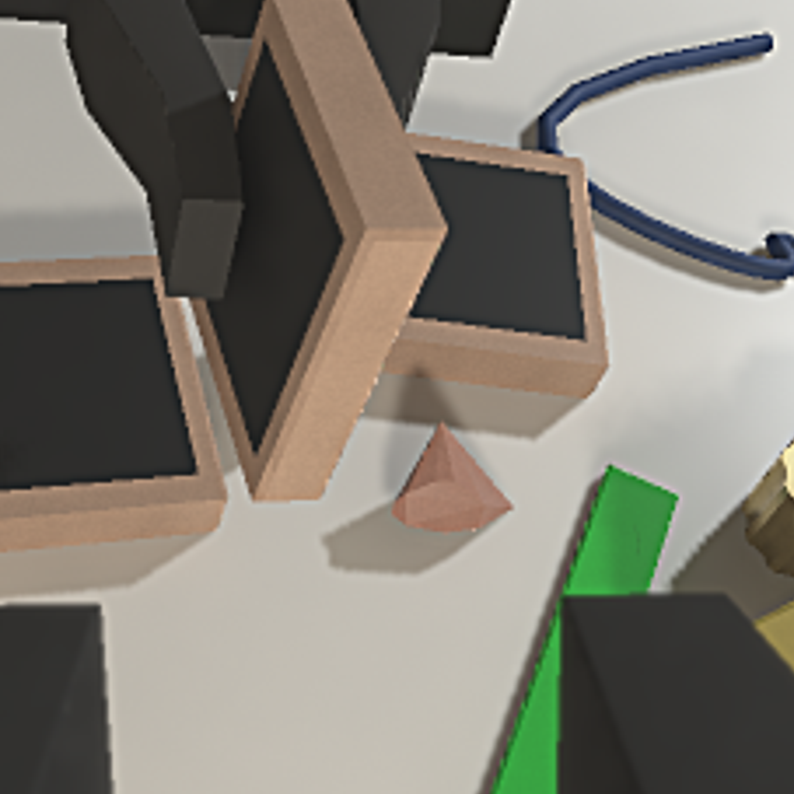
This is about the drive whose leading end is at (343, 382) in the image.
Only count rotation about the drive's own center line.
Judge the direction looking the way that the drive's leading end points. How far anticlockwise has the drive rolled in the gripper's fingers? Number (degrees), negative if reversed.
5
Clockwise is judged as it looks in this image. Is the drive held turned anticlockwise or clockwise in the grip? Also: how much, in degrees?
5° clockwise
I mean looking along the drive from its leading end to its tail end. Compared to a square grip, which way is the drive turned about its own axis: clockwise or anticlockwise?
Clockwise
